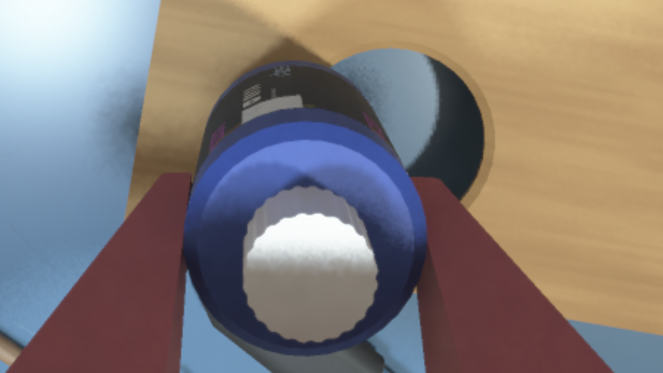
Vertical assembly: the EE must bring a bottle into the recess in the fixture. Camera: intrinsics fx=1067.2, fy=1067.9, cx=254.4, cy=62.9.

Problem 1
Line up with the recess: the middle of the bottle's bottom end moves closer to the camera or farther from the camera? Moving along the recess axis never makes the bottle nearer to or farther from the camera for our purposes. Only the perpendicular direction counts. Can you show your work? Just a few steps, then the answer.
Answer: Leading end at (291, 146), recess at (387, 145)
Gap along the axis ≈ 3.5 mm
Pushed straight in, it lands at (291, 140)
Its miss has a component of 27.5 px closer to the camera
Scale that way ≈ 5.14 px/mm
Offset = 27.5 / 5.14 = 5.4 mm
Answer: farther
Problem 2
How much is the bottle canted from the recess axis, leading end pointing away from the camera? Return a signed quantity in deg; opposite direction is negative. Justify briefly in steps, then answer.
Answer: Leading end at (291, 146)
50 mm back along its center line: (303, 232)
If it were straight, that would be at (303, 257)
The difference has a component of 24.6 px closer to the camera
At about 6.85 px/mm, that's 24.6 / 6.85 = 3.6 mm
Its back end leans asin(3.6 / 50) = 4° that way, so its leading end points farther from the camera
Answer: 4
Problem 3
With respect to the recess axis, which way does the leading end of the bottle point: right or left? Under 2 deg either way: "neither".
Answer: neither
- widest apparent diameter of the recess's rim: 197 px
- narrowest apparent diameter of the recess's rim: 186 px
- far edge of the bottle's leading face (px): (310, 218)
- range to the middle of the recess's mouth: 20.1 cm
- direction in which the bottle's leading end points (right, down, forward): [0.00, -0.16, 0.99]
